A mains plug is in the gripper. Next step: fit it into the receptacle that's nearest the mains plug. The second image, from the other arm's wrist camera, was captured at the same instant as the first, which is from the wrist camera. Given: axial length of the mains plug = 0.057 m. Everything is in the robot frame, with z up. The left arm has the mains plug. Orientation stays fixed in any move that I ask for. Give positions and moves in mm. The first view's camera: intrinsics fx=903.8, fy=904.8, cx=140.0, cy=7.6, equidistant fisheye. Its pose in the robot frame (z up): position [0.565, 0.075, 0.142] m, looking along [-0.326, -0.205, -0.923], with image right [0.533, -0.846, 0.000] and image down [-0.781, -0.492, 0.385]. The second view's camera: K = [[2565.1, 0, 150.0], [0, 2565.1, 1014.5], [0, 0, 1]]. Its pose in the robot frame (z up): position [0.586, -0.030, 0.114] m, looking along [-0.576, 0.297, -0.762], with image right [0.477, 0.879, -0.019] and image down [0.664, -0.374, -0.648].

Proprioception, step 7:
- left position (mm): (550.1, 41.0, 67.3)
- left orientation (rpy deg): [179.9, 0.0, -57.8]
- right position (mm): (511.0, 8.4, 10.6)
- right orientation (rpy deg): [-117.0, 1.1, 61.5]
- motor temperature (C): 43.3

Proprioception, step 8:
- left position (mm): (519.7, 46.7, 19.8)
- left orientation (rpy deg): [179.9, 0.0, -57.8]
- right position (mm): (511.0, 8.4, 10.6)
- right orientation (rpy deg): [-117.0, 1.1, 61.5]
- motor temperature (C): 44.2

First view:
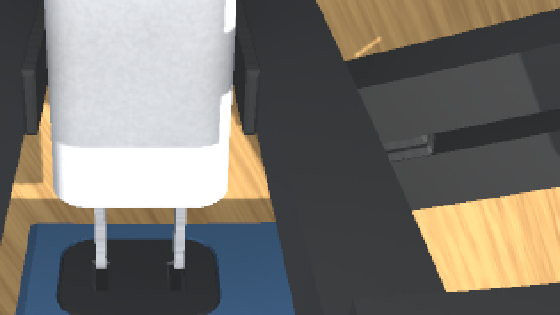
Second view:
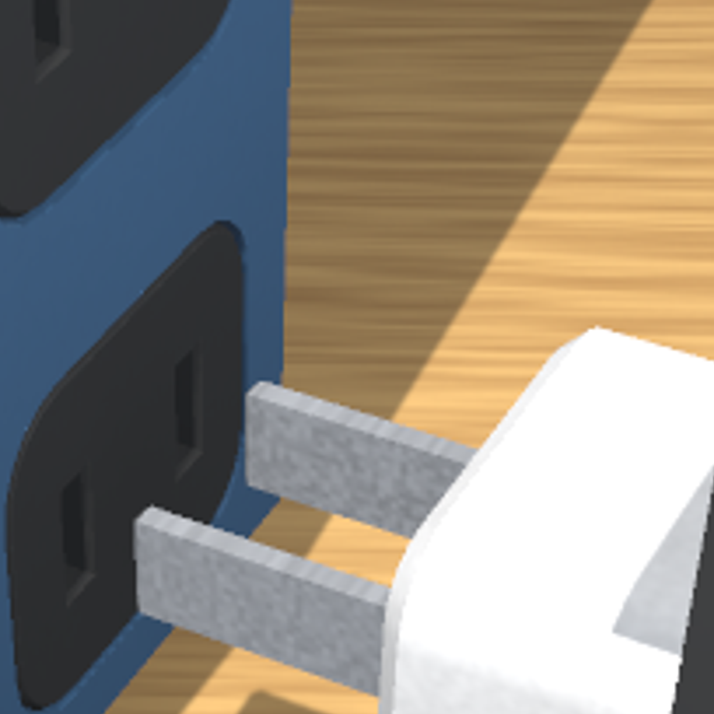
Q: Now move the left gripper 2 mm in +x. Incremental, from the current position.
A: (2.0, 0.0, 0.0)
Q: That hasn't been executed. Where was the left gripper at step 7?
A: (550.1, 41.0, 67.3)
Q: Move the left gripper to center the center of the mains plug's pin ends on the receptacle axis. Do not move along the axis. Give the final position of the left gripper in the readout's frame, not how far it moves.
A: (519.6, 46.9, 19.7)
